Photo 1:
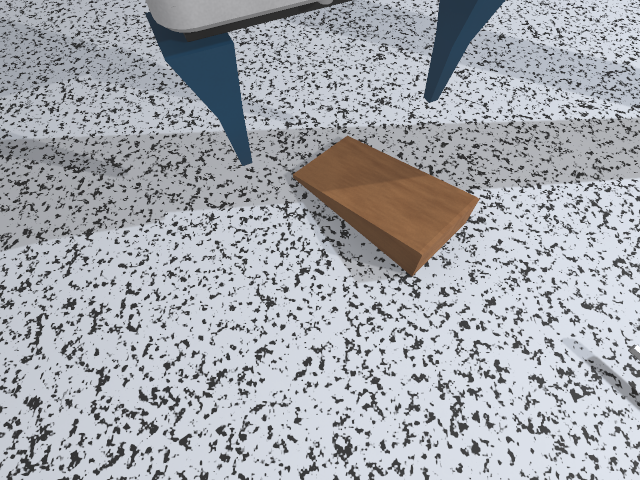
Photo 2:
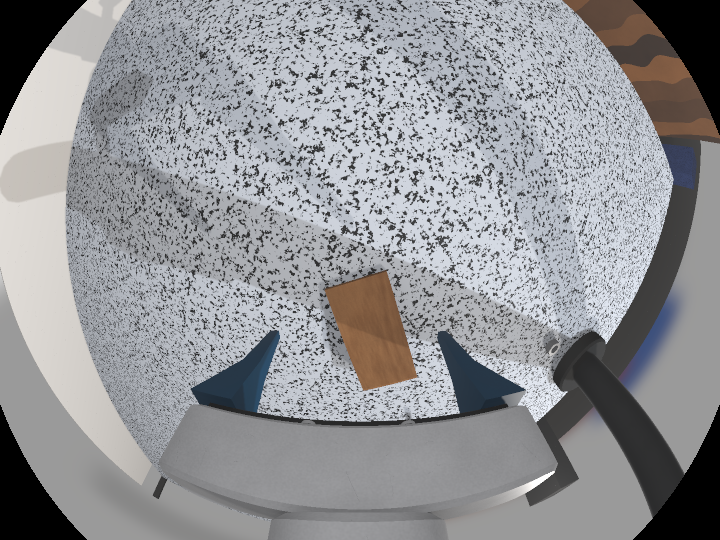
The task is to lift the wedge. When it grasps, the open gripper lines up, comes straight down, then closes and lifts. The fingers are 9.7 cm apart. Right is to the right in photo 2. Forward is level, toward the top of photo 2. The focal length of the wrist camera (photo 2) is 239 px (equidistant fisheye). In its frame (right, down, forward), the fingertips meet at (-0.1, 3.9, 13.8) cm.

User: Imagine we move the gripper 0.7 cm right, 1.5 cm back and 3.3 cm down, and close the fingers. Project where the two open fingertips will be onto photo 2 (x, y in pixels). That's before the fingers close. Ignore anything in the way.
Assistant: (303, 324) and (431, 323)

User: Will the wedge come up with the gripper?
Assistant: Yes.
